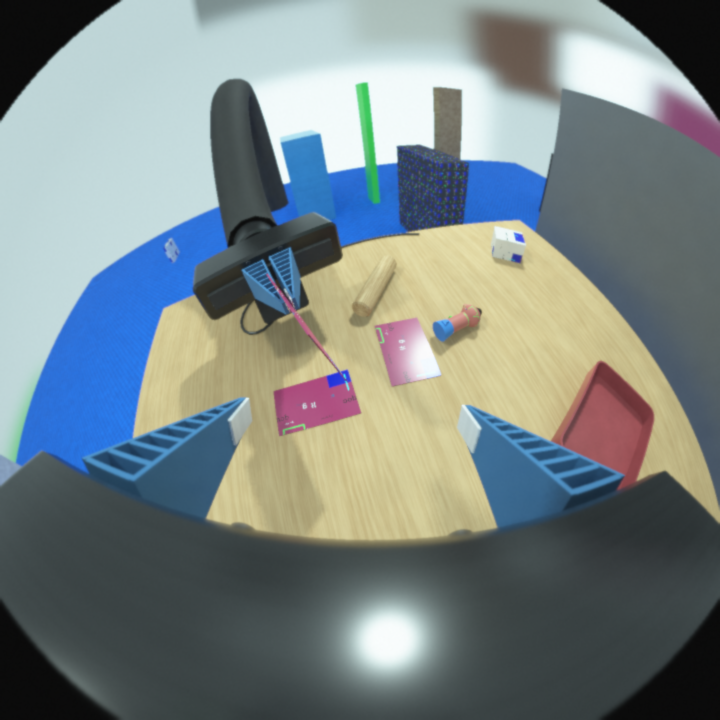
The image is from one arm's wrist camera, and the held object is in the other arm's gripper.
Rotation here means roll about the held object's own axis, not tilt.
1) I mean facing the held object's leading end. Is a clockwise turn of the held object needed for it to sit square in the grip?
yes
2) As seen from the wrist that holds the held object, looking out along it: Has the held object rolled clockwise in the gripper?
yes
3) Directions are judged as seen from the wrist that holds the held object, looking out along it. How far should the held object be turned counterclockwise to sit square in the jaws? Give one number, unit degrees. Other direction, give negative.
+12.4
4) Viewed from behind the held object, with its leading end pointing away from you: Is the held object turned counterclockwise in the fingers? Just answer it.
no
